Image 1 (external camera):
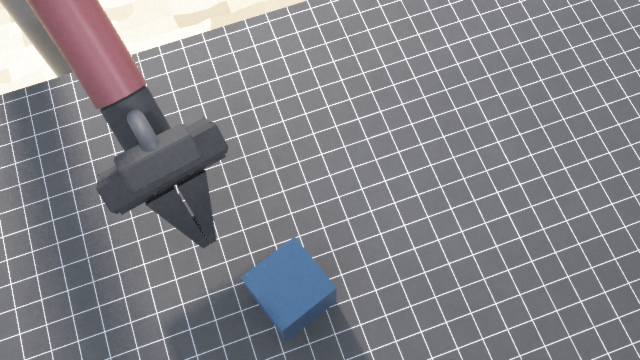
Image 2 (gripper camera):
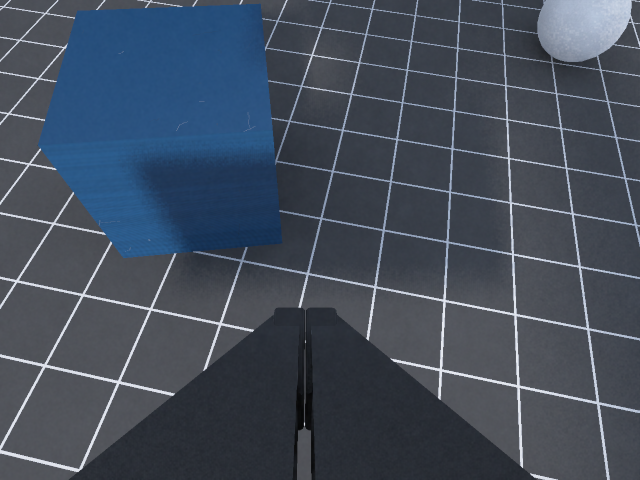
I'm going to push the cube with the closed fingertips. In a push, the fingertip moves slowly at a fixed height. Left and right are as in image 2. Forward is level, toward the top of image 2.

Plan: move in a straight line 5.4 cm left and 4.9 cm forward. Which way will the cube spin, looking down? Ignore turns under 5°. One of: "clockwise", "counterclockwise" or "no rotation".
clockwise

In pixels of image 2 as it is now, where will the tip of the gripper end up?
[125, 162]
